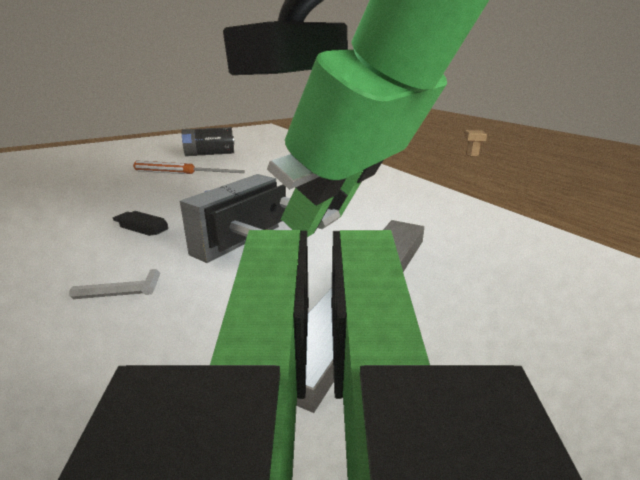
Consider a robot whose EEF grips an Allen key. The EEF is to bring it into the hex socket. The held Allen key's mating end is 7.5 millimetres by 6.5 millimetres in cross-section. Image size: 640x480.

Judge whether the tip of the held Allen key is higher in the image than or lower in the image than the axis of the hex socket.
higher
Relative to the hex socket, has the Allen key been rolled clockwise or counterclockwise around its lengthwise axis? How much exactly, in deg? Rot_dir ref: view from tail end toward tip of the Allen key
Can't tell exactly from this view: somewhere between 7° clockwise and 28° counterclockwise. A closer look or another angle would help.
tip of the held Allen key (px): (282, 201)
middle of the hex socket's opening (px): (273, 208)
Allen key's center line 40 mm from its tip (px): (330, 215)
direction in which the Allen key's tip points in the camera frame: [-0.82, -0.28, 0.49]
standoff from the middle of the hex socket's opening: 0.0073 m
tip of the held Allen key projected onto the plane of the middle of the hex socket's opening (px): (274, 199)
